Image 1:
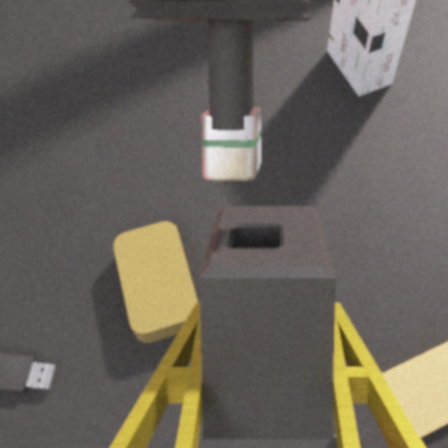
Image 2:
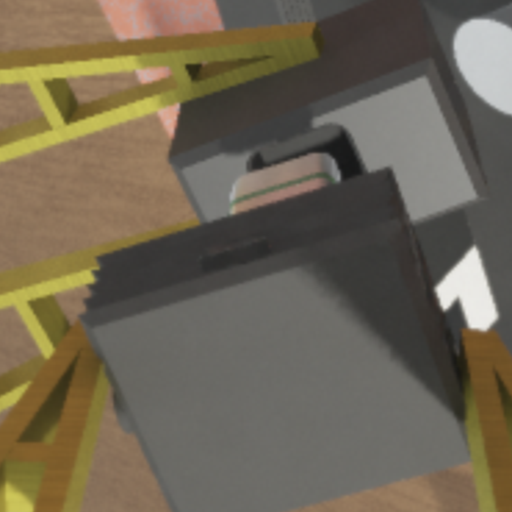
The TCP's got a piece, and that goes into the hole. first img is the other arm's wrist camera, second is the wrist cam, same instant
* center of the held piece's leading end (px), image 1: (232, 172)
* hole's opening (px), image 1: (253, 235)
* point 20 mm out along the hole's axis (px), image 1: (253, 156)
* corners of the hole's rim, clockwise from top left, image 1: (229, 224), (279, 224), (280, 247), (224, 247)
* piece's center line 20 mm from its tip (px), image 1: (231, 89)
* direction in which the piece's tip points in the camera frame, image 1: [0.00, 0.98, 0.19]
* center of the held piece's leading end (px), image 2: (292, 195)
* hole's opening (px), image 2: (307, 172)
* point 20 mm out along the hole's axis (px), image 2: (306, 231)
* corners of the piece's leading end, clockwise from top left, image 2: (231, 178), (328, 148), (352, 211), (256, 240)
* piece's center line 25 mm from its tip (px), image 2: (288, 280)
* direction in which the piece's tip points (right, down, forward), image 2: [0.03, -0.34, 0.94]
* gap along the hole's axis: 16 mm
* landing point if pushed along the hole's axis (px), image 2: (293, 149)
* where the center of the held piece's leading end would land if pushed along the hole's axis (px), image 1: (233, 235)
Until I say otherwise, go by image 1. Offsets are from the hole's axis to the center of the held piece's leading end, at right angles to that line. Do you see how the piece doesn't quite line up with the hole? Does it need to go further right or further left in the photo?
It needs to go further right.
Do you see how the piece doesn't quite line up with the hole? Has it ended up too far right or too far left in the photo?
It's ended up too far left.
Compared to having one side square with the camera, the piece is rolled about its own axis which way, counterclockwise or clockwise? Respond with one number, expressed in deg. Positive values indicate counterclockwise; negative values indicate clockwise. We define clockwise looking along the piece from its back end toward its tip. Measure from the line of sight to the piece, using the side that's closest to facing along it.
-7
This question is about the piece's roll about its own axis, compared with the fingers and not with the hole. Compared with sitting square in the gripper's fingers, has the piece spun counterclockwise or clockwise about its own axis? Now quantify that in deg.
21° counterclockwise
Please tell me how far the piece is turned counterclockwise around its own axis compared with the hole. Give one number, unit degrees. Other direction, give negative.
-4
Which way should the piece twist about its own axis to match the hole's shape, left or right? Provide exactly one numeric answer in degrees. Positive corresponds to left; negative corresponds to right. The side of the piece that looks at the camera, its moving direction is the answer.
-4
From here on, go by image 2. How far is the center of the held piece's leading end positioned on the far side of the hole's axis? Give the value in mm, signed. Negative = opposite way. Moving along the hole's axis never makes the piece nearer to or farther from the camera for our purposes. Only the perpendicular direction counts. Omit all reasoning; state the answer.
-4
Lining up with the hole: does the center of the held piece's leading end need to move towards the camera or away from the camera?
away
